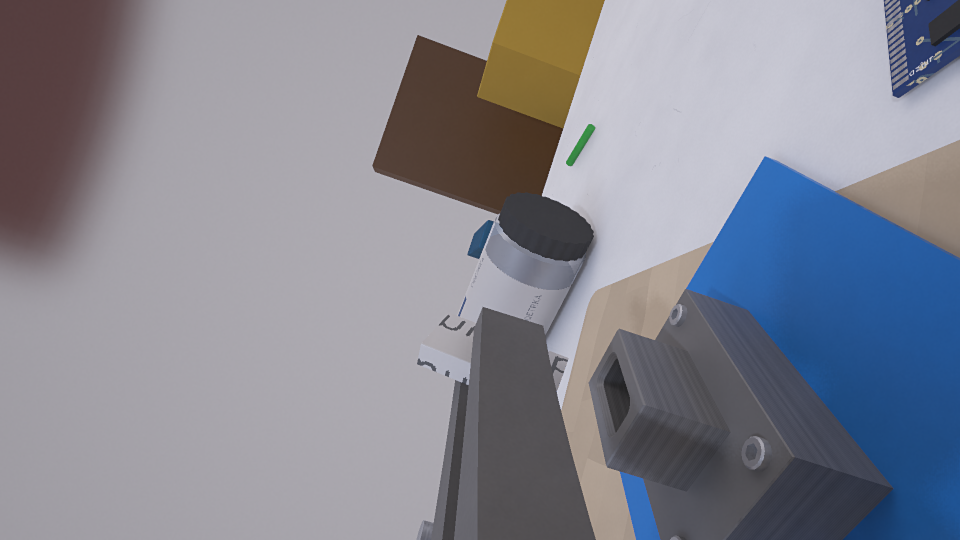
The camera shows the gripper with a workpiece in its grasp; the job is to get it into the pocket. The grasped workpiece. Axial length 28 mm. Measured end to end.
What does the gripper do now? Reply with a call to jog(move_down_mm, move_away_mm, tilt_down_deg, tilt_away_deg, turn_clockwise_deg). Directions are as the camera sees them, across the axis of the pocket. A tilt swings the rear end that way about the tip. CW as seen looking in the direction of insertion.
jog(-2.2, 5.9, 4, -18, 0)
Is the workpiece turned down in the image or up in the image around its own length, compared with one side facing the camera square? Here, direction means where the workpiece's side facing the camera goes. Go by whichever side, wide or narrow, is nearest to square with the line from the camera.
down
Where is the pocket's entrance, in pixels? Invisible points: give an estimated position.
(611, 392)
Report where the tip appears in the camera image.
(558, 386)
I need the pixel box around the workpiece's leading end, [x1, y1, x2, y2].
[547, 357, 569, 418]
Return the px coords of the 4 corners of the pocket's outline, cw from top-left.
(612, 354), (628, 406), (611, 435), (598, 380)
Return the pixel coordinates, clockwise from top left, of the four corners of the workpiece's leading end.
(569, 357), (562, 377), (547, 418), (554, 396)
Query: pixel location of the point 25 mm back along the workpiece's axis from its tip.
(448, 342)
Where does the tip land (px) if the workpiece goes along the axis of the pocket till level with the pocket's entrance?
(620, 405)
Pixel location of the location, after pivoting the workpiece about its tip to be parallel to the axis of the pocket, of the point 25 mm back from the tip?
(443, 349)
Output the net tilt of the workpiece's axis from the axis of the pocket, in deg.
18 degrees
